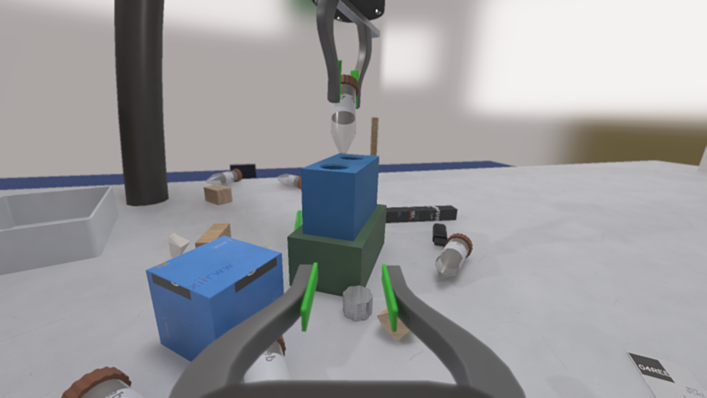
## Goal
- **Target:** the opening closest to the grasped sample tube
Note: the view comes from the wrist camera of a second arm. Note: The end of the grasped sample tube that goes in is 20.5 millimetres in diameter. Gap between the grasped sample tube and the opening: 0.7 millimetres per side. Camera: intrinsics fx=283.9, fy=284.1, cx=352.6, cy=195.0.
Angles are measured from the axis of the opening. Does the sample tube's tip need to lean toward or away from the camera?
It needs to lean away from the camera.
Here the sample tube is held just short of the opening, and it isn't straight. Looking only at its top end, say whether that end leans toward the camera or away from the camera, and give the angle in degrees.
Away from the camera, 34.0°
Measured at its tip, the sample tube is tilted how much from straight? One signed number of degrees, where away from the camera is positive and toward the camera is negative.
-34.0°
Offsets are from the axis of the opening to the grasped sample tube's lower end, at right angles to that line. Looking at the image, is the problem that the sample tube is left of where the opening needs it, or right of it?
It's right of it.
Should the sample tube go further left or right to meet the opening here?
left
